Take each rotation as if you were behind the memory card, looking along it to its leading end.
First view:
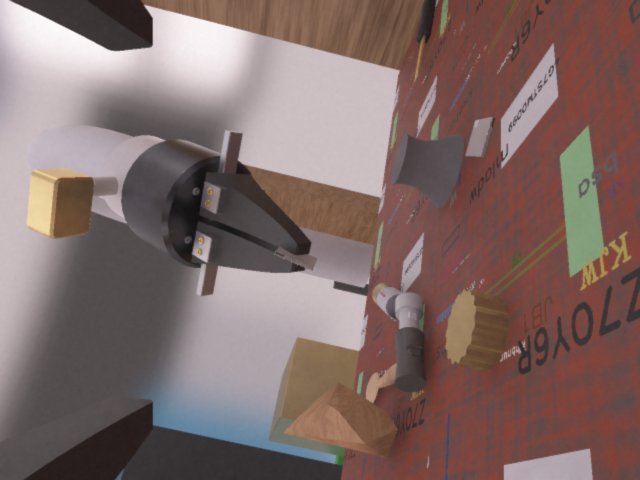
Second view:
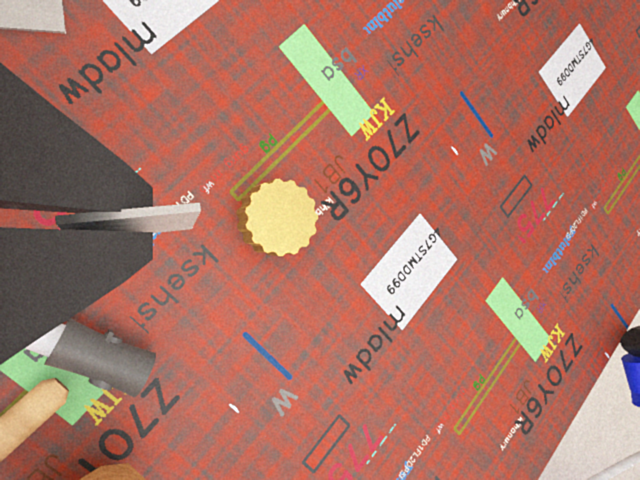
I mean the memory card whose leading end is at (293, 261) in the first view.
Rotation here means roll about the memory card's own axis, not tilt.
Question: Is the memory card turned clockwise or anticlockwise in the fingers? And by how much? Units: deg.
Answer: anticlockwise, 9°
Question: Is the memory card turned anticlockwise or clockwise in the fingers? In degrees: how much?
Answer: anticlockwise, 9°
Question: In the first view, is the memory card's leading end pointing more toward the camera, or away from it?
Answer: toward
